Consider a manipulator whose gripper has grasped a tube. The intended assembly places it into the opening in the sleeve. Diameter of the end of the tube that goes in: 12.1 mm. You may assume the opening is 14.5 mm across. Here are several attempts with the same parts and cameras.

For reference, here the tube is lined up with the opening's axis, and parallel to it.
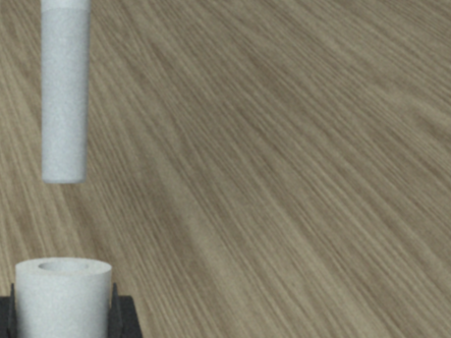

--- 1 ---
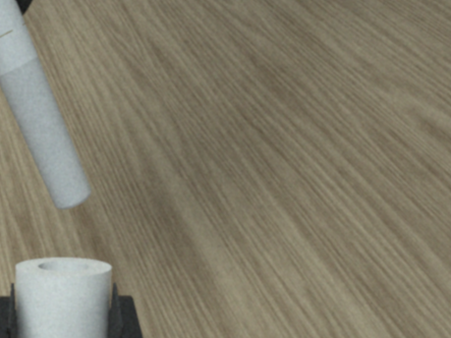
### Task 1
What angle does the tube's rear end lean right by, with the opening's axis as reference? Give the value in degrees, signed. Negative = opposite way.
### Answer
-23
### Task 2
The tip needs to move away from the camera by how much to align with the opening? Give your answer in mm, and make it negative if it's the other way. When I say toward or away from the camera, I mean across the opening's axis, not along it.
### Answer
-14.8
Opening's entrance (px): (63,266)
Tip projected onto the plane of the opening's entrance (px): (72,256)

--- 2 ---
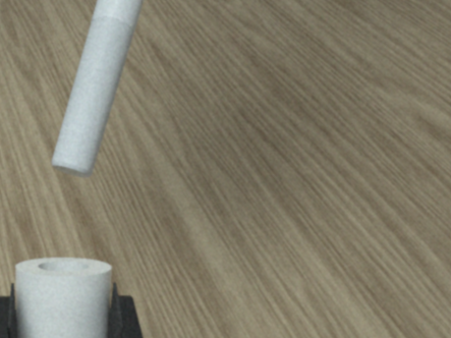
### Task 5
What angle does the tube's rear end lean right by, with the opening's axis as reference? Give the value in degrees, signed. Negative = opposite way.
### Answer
16
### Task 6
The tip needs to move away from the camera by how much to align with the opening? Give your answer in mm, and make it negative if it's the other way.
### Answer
-8.7
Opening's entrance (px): (63,266)
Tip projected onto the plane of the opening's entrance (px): (69,260)

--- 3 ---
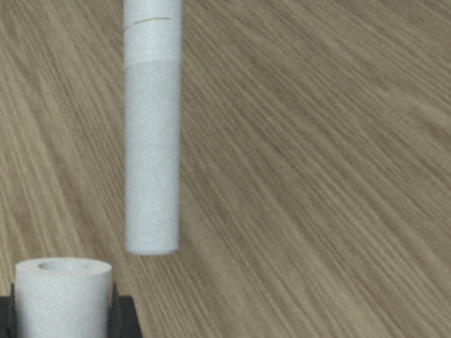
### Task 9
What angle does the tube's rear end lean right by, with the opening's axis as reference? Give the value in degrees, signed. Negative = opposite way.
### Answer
-3
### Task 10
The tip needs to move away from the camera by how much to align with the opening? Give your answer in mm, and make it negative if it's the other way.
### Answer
19.2
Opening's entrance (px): (63,266)
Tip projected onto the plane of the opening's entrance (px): (149,284)

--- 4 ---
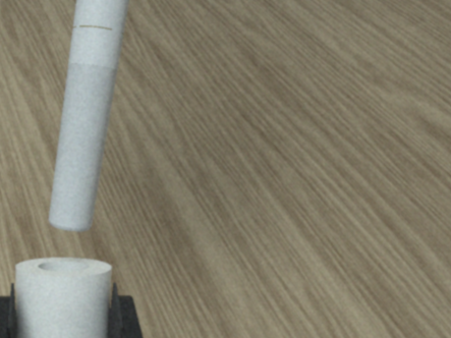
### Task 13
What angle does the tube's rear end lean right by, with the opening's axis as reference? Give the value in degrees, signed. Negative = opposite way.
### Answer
7
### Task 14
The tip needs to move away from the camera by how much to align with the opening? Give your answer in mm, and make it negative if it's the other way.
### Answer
-0.8
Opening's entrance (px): (63,266)
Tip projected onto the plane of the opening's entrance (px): (69,265)

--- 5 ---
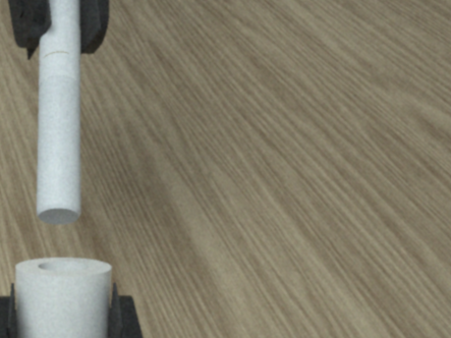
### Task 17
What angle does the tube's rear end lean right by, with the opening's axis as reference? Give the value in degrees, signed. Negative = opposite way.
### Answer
0
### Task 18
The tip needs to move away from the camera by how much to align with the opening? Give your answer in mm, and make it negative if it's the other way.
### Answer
1.7
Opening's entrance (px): (63,266)
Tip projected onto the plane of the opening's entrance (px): (58,267)

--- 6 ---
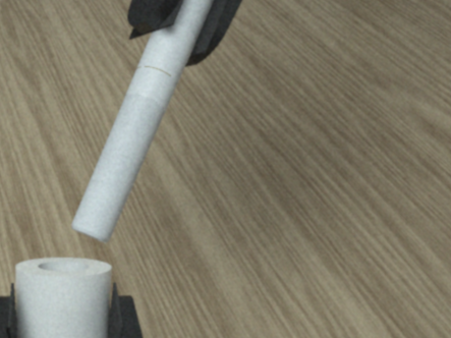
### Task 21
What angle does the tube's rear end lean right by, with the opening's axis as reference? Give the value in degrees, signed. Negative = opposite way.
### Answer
22
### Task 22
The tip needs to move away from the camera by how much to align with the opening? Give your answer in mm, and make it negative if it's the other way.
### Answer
-7.6
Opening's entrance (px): (63,266)
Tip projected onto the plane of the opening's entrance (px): (88,261)
